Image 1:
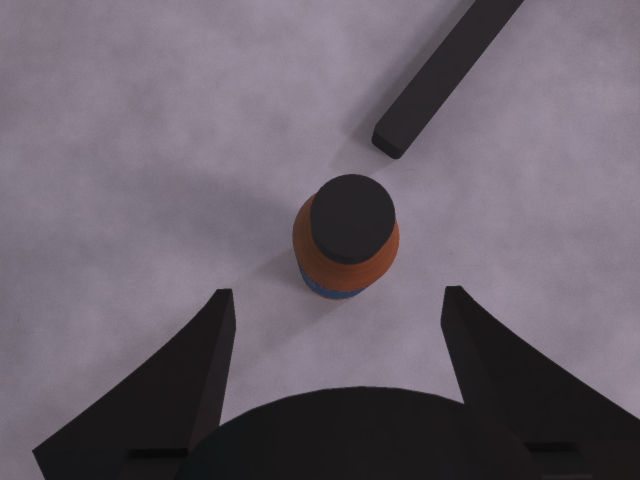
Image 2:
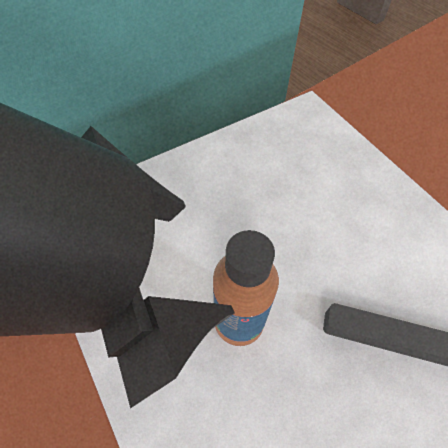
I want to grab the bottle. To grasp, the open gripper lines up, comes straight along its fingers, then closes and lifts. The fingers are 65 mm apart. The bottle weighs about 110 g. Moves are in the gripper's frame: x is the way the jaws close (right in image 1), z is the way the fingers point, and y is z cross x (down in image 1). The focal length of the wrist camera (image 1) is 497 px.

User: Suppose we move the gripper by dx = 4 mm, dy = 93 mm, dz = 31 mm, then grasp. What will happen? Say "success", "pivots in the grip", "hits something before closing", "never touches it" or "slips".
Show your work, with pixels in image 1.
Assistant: Open fingertips: (271, 425) and (412, 423)
Their height above the table: 45 mm
Way in: clear.
Between the pads: nothing. They close 76 mm to the side of it.
Answer: never touches it

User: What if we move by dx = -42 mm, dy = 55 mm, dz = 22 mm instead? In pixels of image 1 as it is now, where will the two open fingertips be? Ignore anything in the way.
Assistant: (150, 382) and (310, 380)

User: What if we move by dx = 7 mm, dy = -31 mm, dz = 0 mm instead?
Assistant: (250, 219) and (481, 216)

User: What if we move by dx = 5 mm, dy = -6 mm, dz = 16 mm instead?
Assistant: (255, 261) and (450, 259)

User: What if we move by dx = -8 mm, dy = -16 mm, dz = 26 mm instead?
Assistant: (217, 221) and (408, 219)
